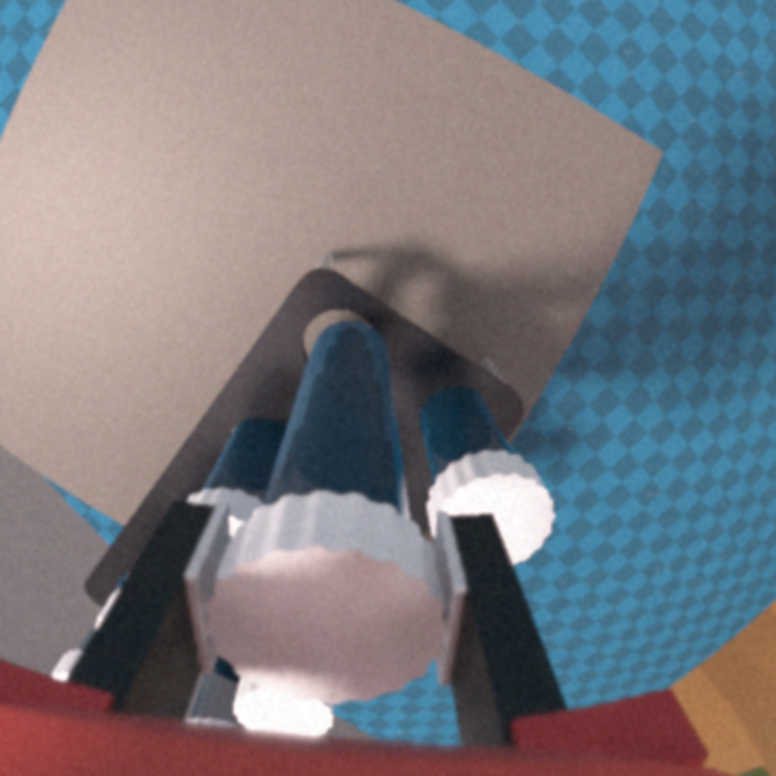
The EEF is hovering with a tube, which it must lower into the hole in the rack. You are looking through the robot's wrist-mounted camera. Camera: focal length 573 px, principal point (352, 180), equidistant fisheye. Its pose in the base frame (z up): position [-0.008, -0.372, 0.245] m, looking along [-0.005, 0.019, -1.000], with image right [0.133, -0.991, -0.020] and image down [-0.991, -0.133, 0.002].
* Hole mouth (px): (340, 346)
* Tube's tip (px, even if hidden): (349, 356)
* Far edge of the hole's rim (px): (336, 381)
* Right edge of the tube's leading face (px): (383, 360)
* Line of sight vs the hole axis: 17°
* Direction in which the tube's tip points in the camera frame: [0.02, 0.00, 1.00]

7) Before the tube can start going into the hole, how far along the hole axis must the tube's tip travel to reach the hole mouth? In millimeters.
Unclear at this size: roughly 7 to 30 mm. A closer look would settle it.
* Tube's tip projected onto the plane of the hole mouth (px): (350, 347)
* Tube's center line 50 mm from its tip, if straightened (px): (345, 410)

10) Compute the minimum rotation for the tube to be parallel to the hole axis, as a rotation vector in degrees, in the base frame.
[0, 0, 0]

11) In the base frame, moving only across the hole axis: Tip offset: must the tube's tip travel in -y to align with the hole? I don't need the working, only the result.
No

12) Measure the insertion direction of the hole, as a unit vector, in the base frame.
[0.00, 0.00, -1.00]

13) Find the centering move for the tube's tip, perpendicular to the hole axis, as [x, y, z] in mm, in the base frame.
[-0.1, 3.9, 0.0]
